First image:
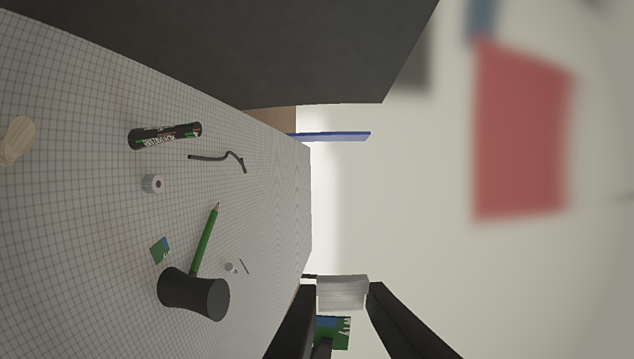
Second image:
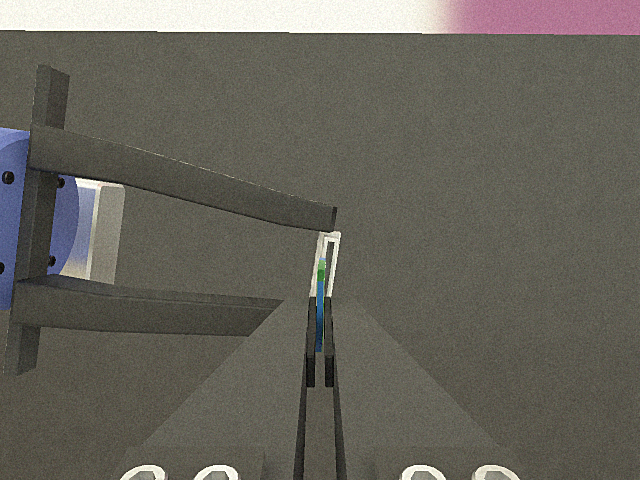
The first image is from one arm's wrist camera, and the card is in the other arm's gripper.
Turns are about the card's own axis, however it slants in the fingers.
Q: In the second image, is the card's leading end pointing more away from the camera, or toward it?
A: Away

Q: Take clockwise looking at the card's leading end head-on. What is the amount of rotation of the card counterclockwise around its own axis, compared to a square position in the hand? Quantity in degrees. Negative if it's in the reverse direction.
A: +2

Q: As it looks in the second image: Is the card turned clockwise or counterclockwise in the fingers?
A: Clockwise
